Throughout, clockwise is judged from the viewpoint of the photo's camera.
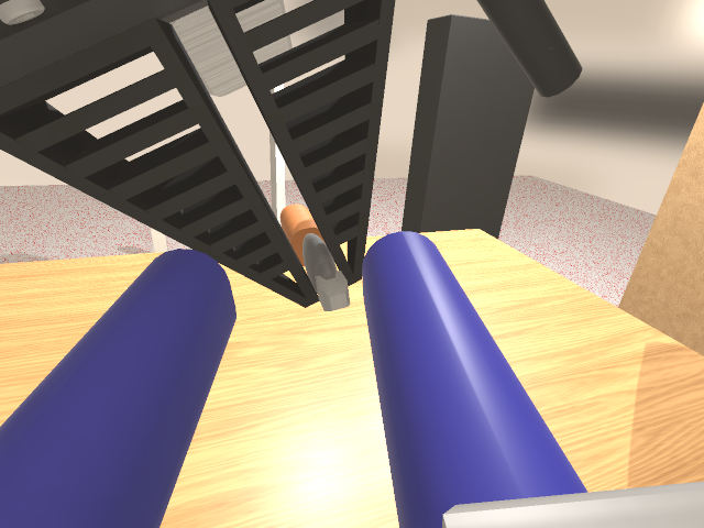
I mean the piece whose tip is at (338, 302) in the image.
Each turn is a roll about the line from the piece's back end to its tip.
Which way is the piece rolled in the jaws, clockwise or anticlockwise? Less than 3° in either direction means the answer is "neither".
clockwise
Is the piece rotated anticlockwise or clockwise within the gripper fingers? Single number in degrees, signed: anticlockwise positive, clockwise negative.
-16
